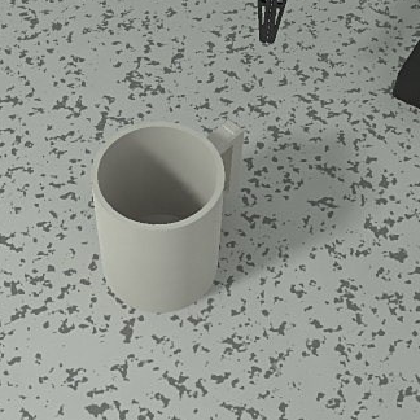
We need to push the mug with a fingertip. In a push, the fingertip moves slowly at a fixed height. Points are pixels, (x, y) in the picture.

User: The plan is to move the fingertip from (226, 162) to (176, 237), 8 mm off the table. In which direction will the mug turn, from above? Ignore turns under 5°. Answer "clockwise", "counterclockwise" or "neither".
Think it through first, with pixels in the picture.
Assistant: In the picture, it goes mostly down.
The center of mass is at (166, 219). Projected to the push's height, it's at (167, 248).
The push's line passes through the center of mass.
Pushing down, through the center of mass, slides it with almost no turn.
Answer: neither
